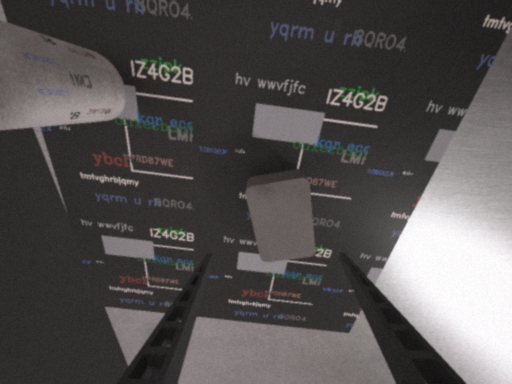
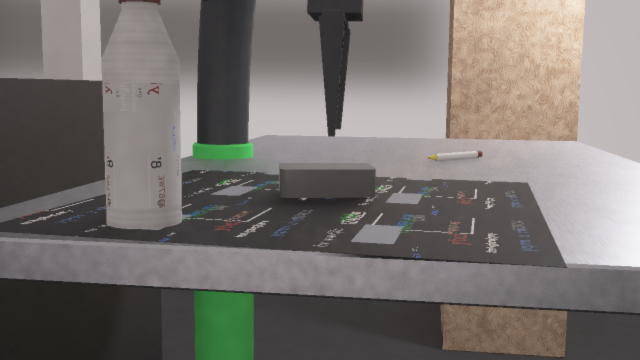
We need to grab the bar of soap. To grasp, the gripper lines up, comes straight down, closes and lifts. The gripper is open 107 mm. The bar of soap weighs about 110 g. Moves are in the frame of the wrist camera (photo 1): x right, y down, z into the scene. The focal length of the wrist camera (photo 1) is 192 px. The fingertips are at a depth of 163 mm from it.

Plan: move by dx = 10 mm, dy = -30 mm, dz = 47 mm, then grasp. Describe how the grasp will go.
It's held firmly, and lifts cleanly.

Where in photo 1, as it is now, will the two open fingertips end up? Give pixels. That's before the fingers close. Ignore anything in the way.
(231, 214) and (330, 213)
